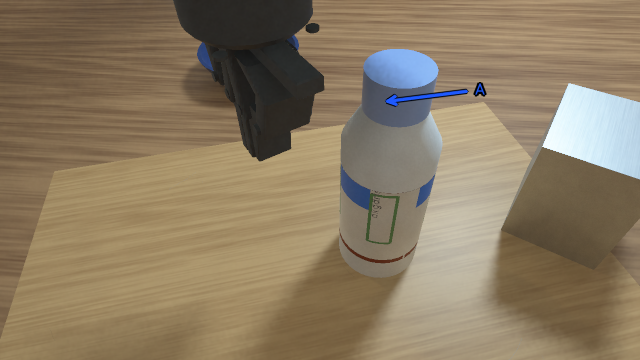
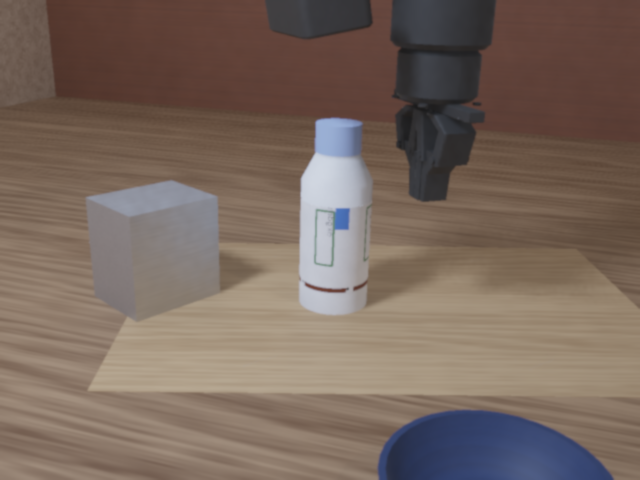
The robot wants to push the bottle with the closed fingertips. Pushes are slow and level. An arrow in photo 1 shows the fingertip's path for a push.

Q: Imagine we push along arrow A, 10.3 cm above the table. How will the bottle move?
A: It starts to tip over.
